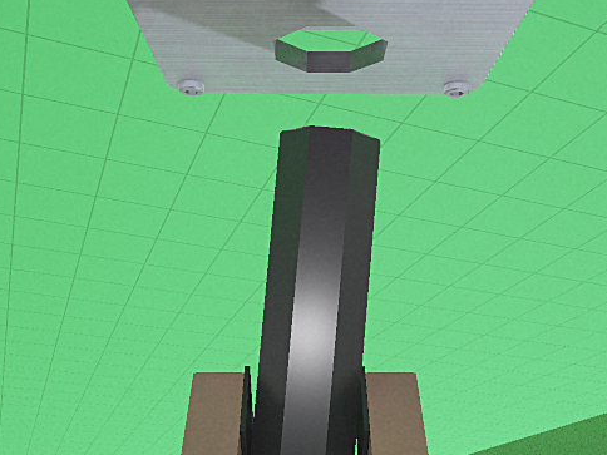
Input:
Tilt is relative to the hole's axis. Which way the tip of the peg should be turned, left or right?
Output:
It should be turned to the left.

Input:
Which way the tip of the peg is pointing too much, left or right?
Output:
It points too much to the right.

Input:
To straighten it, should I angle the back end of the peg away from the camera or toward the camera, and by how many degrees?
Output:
Toward the camera, 2 degrees

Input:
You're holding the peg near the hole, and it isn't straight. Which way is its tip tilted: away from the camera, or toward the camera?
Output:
toward
